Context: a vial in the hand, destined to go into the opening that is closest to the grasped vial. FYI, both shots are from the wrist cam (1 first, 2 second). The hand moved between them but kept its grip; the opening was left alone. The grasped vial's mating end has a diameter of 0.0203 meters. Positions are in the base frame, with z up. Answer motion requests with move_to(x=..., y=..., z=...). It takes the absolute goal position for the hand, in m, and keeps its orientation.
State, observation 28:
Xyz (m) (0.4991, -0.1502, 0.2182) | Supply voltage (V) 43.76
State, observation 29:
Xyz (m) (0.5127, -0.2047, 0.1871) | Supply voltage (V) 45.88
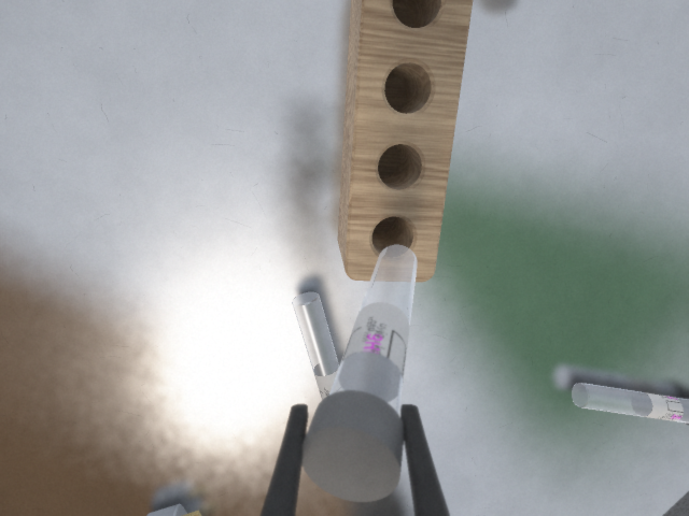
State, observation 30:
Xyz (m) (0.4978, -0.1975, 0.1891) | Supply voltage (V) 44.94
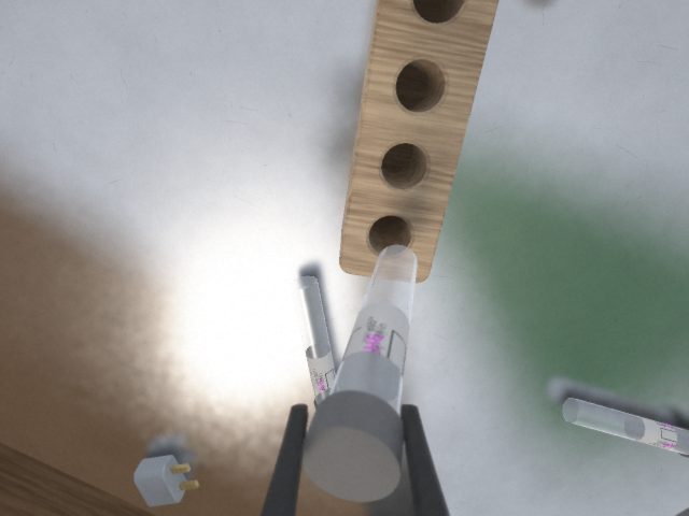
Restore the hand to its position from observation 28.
move_to(x=0.4991, y=-0.1502, z=0.2182)
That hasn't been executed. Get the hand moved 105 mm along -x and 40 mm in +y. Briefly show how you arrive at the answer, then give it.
Now at (0.4978, -0.1975, 0.1891)
Move by (-0.1050, 0.0400, 0.0000)
x: 0.4978 - 0.1050 = 0.3928
y: -0.1975 + 0.0400 = -0.1575
z: 0.1891 + 0.0000 = 0.1891
So: move_to(x=0.3928, y=-0.1575, z=0.1891)
